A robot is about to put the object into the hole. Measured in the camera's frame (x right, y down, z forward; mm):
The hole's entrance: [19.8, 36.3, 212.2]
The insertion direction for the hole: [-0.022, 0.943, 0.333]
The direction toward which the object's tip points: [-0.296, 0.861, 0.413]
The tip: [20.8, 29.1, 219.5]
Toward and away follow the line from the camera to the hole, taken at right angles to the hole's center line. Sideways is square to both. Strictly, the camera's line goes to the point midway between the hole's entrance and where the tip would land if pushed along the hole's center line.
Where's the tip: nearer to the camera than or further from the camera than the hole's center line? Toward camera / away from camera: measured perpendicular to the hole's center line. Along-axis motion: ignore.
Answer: Further
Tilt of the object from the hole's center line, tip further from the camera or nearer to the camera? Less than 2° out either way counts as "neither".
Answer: Further
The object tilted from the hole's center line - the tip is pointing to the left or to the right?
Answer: Left
